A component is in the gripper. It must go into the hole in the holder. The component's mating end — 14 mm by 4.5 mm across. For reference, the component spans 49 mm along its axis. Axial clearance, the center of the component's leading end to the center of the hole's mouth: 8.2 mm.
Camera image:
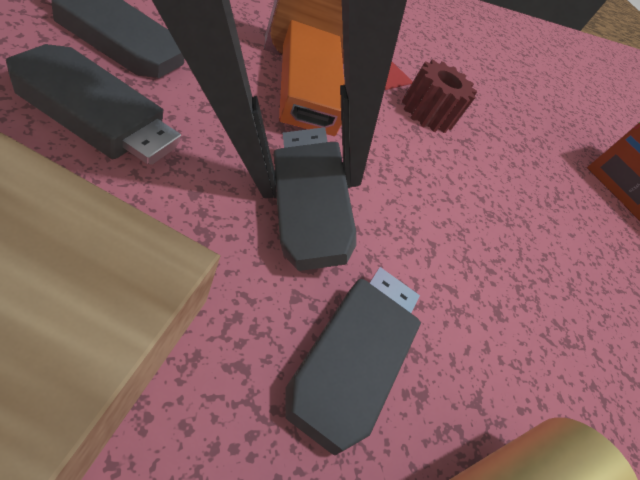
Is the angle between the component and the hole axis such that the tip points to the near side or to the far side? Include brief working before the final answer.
If it were straight, the component would be seen about 40° from end-on
It's seen about 43° from end-on
Its rear end leans 43 - 40 = 3° to the far side, so its tip points to the near side
Final answer: near side
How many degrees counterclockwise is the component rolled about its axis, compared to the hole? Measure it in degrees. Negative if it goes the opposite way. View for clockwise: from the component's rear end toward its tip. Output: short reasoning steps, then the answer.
Across its tip, its midline runs from (283, 137) to (325, 131)
Matched to the hole, that would run from (284, 130) to (324, 138)
So it's rolled about 24° counterclockwise
Final answer: 24
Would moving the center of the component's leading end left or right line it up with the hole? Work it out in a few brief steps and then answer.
Tip at (304, 134), hole at (313, 117)
Gap along the axis ≈ 8.2 mm
Pushed straight in, it lands at (304, 118)
Its miss has a component of 8.5 px left
Scale that way ≈ 2.92 px/mm
Offset = 8.5 / 2.92 = 2.9 mm
Final answer: right
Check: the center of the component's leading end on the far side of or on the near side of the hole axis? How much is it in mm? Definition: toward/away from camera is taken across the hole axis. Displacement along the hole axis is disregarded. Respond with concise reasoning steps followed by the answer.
Tip at (304, 134), hole at (313, 117)
Gap along the axis ≈ 8.2 mm
Pushed straight in, it lands at (304, 118)
Its miss has a component of 1.5 px to the far side
Scale that way ≈ 2.37 px/mm
Offset = 1.5 / 2.37 = 0.6 mm
Final answer: far side, 0.6 mm
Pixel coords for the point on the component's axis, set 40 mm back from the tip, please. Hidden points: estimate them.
(317, 233)
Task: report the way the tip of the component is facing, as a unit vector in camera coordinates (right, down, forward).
[-0.12, -0.82, 0.57]
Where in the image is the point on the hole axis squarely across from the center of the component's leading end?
(313, 133)
